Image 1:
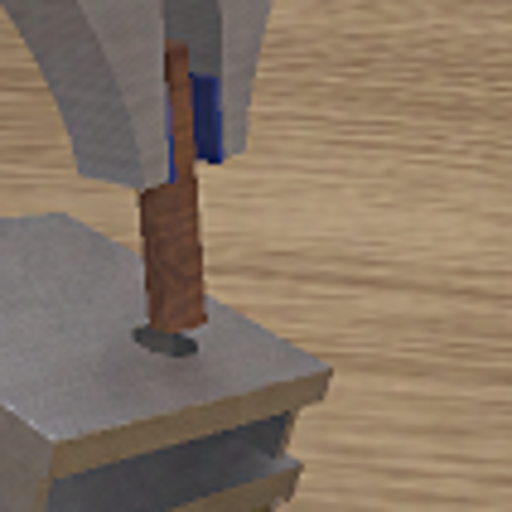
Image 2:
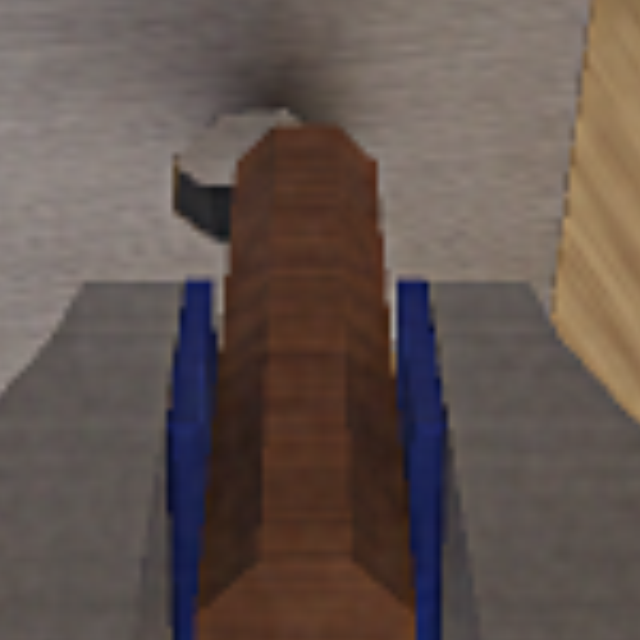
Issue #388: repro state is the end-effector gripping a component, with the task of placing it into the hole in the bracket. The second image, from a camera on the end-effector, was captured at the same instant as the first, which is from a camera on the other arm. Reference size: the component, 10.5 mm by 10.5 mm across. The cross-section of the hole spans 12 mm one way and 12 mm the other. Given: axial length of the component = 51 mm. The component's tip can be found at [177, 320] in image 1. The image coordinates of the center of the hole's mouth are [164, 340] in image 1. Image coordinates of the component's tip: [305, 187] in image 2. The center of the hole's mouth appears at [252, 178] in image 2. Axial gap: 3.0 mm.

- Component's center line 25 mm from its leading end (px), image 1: [167, 190]
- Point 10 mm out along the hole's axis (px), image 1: [177, 290]
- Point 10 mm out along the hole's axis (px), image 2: [278, 262]
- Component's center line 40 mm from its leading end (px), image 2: [305, 513]
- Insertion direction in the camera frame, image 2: [-0.21, -0.49, 0.84]
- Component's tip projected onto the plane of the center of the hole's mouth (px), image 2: [297, 163]
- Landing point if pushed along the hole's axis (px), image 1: [173, 335]

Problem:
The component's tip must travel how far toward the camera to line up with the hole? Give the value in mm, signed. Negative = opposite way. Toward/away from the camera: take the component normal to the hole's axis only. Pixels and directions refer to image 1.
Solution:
+3.3

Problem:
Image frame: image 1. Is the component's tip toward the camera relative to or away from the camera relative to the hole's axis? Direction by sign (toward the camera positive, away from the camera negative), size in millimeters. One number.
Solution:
-3.3

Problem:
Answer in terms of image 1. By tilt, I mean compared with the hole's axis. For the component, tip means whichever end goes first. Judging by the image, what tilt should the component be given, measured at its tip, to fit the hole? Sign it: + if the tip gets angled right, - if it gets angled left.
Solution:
-17°

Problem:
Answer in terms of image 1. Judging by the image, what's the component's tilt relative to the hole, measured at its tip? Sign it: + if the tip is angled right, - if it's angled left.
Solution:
17°

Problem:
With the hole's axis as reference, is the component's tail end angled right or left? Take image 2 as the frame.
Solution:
Left
